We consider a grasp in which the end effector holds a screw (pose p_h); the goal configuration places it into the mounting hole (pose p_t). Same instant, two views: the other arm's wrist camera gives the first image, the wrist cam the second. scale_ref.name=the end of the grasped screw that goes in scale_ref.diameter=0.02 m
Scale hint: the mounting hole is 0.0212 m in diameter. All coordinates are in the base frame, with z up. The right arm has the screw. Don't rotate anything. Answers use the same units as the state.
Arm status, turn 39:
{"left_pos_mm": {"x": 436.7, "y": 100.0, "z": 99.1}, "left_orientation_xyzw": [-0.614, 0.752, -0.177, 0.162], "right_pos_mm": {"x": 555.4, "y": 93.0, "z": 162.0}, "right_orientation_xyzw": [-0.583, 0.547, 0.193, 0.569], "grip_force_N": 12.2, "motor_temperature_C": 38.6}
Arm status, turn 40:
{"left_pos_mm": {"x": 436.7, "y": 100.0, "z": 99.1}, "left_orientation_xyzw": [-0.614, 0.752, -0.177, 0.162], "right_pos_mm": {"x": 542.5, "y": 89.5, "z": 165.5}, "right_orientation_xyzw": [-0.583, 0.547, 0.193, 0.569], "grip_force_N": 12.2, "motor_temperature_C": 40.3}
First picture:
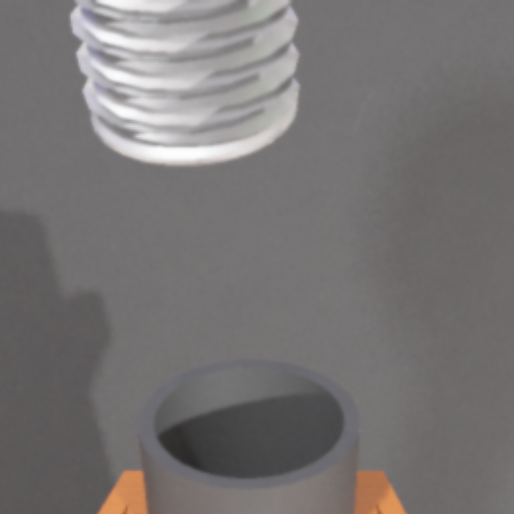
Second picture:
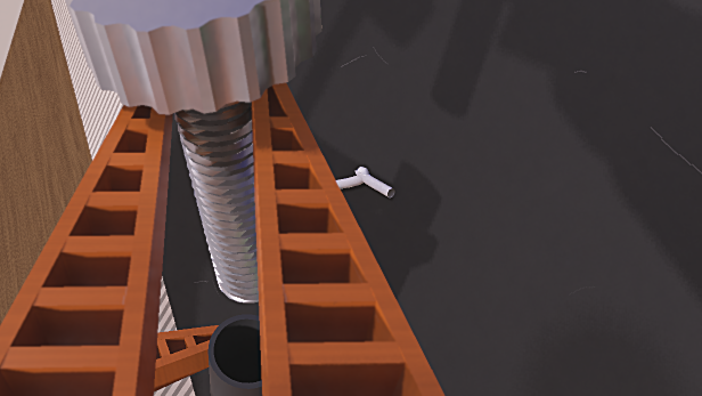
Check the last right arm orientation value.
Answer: [-0.583, 0.547, 0.193, 0.569]

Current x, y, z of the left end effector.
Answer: {"x": 436.7, "y": 100.0, "z": 99.1}
